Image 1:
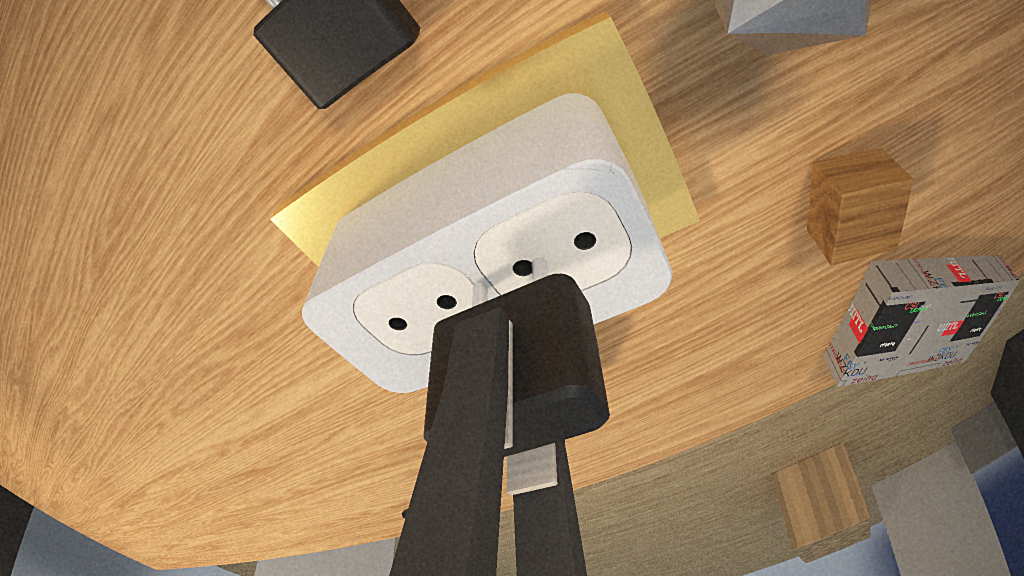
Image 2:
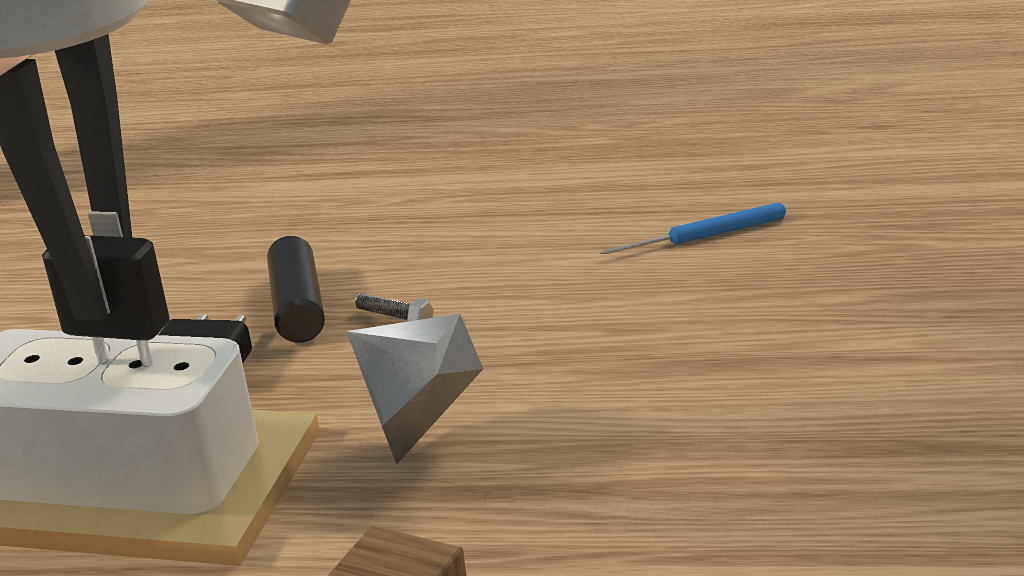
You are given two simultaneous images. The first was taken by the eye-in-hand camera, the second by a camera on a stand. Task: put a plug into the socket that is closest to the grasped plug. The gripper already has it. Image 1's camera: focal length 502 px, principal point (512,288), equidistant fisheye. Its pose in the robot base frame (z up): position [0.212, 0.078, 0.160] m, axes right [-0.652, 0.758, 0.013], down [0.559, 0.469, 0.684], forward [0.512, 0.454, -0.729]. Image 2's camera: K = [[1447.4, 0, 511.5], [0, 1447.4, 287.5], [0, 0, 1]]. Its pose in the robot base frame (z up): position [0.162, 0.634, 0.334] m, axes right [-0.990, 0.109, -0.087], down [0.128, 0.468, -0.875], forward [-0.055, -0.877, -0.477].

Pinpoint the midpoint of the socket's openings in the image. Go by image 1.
(553,254)
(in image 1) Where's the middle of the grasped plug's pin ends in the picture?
(509,275)
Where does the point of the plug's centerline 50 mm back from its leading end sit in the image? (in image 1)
(514,430)
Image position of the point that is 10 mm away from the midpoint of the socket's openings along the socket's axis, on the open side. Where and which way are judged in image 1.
(556,279)
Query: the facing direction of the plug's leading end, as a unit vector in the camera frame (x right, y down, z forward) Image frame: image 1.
[-0.03, -0.68, 0.73]
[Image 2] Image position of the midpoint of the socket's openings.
(158,365)
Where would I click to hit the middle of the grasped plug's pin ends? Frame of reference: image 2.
(125,362)
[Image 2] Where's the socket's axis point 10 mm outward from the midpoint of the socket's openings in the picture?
(153,343)
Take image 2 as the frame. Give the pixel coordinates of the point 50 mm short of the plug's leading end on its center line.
(97,248)
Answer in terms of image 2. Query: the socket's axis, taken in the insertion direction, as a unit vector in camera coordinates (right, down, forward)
[0.09, 0.87, 0.48]
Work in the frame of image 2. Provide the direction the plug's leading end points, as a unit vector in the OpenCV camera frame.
[0.08, 0.87, 0.49]
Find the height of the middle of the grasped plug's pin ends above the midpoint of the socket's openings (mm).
0.3 mm
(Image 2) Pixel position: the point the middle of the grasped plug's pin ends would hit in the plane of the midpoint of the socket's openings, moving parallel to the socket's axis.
(125,363)
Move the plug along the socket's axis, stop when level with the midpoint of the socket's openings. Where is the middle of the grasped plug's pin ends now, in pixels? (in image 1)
(509,274)
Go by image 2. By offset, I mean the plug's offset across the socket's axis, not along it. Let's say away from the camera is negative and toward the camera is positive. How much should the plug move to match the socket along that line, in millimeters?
+7.6 mm
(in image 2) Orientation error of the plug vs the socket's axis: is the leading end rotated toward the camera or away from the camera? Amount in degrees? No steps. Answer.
away, 1 degree
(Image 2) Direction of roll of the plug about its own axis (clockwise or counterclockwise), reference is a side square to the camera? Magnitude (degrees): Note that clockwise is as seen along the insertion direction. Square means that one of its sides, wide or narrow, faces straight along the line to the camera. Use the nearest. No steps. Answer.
clockwise, 34 degrees
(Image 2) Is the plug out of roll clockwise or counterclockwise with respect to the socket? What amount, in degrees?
clockwise, 1 degree
